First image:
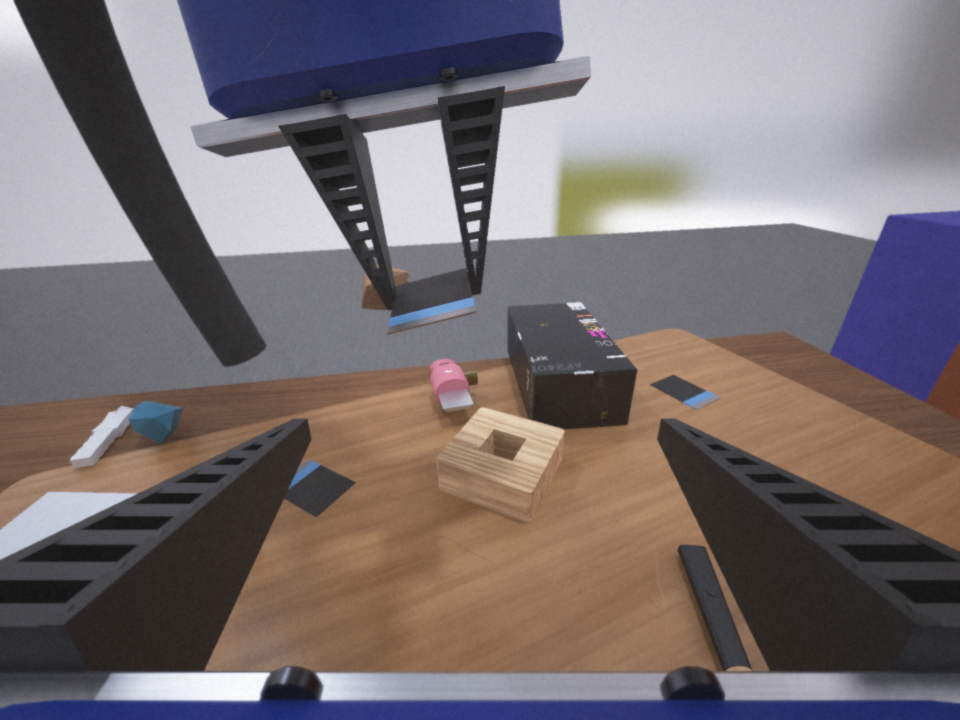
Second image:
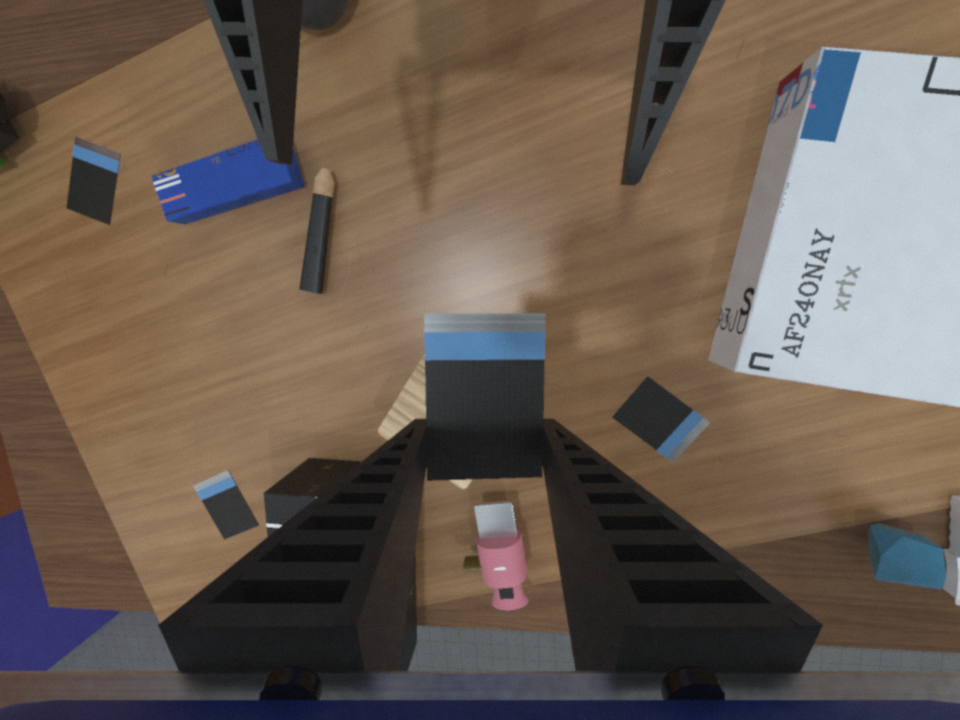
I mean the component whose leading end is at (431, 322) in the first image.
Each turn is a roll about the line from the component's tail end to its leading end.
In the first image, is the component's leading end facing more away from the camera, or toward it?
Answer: Toward
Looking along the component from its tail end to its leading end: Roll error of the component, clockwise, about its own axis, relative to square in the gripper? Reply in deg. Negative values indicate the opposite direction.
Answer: 4
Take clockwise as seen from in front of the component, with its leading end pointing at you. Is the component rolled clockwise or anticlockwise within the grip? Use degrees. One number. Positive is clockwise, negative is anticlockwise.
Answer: -4
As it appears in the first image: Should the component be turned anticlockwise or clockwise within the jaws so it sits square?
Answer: Clockwise
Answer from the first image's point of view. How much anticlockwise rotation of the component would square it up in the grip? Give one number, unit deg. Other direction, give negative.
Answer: -4
